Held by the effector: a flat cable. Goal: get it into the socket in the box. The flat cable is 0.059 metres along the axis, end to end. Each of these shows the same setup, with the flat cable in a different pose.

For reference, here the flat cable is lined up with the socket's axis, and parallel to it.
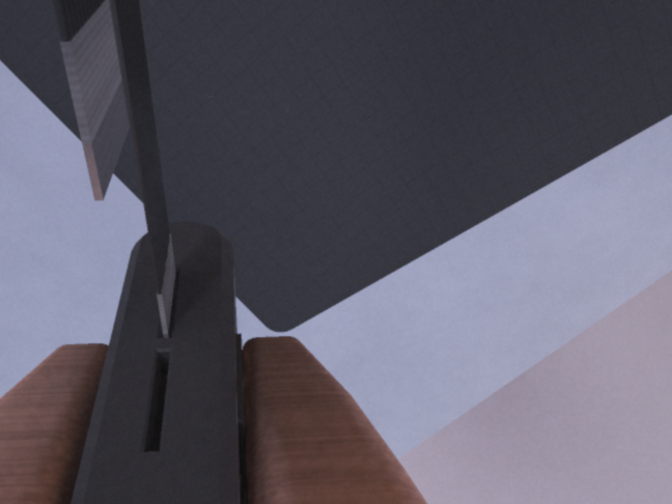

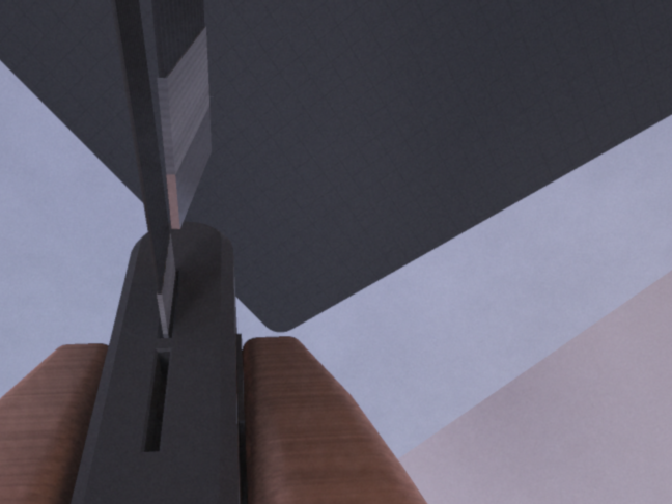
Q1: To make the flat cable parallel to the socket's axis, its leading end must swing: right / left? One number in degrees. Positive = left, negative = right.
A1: -2
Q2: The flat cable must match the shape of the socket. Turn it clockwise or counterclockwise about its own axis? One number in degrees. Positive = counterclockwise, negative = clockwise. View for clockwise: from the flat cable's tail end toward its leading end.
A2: 8
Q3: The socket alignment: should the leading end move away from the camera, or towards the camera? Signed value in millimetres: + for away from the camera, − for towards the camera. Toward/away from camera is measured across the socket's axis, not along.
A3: 2
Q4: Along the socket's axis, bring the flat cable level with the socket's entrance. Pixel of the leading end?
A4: (214, 400)

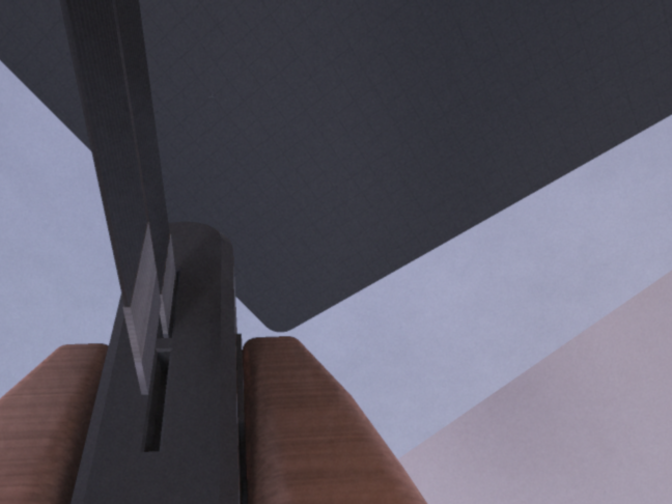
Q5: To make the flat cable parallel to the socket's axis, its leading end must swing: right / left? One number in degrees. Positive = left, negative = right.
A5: 0
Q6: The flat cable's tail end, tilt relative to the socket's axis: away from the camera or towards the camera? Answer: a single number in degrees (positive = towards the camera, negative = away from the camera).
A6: 0
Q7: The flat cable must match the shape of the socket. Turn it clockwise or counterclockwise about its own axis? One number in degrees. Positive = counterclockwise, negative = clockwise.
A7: 0
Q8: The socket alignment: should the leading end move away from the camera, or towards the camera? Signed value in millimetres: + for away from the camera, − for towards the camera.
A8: 0
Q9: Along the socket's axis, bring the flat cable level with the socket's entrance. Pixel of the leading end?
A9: (161, 394)

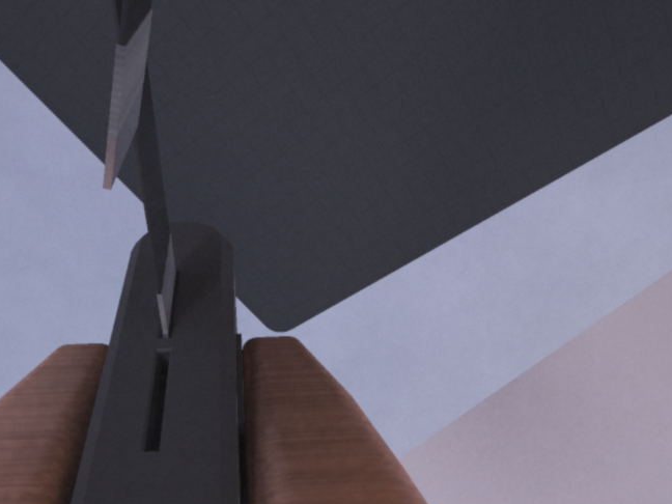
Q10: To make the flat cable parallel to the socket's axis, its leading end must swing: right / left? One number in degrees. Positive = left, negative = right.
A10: -16
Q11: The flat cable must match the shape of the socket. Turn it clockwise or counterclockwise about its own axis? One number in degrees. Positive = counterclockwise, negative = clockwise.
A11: 1
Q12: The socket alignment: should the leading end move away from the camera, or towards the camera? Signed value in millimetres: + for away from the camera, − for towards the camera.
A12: -3
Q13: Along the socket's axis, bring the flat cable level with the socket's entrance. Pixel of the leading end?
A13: (161, 377)

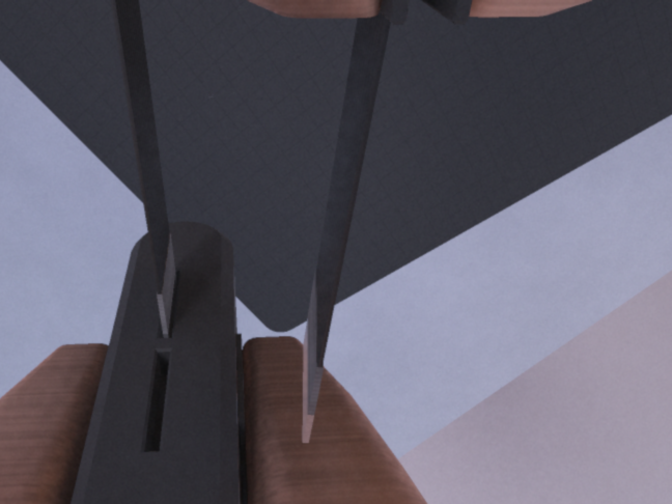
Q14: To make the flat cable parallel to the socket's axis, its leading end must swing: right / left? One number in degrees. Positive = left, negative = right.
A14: -5
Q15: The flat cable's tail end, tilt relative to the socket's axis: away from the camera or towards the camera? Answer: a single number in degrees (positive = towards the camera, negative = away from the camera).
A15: 2
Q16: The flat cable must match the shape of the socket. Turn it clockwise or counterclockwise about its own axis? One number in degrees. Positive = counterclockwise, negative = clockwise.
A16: 6
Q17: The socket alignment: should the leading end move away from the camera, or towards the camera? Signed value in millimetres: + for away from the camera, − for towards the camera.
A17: 3
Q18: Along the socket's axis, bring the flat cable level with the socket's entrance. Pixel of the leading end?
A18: (304, 406)

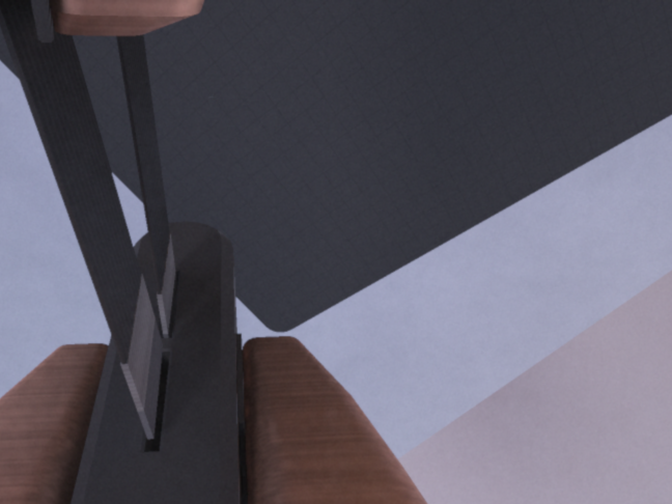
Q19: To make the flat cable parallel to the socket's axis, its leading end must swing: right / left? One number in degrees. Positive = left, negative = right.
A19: 5
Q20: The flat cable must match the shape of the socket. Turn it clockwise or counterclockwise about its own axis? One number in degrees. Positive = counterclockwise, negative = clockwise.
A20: -1
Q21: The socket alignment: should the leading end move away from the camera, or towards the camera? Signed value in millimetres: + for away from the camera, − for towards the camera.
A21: 0
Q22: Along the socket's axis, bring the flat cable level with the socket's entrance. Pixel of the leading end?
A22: (157, 397)

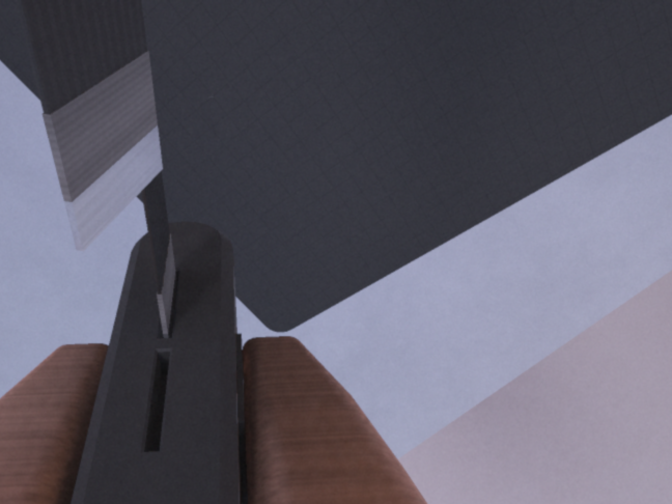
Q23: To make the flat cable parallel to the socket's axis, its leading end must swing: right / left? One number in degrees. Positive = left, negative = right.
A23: -1
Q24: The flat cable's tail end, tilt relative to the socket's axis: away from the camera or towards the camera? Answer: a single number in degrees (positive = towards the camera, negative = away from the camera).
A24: 2
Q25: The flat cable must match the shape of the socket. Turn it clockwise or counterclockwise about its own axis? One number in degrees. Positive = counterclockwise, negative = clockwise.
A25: 19
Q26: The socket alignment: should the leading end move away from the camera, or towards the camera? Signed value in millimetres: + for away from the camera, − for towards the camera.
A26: 0
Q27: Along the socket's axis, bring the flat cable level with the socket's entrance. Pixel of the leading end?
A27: (159, 397)

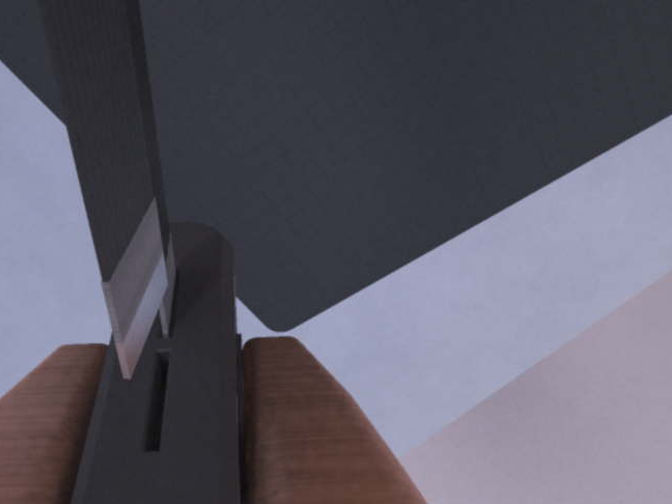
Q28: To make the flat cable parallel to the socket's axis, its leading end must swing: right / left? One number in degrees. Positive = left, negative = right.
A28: 0
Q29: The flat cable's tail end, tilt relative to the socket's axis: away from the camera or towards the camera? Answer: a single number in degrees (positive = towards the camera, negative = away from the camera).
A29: 0
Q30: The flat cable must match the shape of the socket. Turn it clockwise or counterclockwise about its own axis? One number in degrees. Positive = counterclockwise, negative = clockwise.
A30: 8
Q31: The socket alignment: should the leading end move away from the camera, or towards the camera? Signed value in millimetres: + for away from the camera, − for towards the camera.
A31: 2
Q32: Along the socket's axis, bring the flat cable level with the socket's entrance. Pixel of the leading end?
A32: (162, 404)
